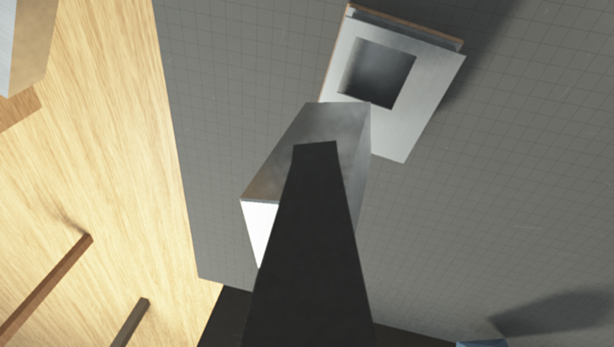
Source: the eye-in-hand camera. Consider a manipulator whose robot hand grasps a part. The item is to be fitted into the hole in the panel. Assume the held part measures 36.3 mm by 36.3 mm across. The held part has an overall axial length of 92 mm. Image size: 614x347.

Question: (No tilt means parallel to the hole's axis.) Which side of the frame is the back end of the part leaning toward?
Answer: Left
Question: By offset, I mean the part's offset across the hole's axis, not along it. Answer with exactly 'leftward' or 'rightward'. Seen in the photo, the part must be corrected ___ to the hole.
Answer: rightward
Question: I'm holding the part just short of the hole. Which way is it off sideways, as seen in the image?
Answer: Left.
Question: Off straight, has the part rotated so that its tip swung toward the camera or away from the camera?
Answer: Away from the camera
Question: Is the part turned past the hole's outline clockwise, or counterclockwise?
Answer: counterclockwise
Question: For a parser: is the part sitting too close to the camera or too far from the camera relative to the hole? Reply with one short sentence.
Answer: It is too far from the camera.
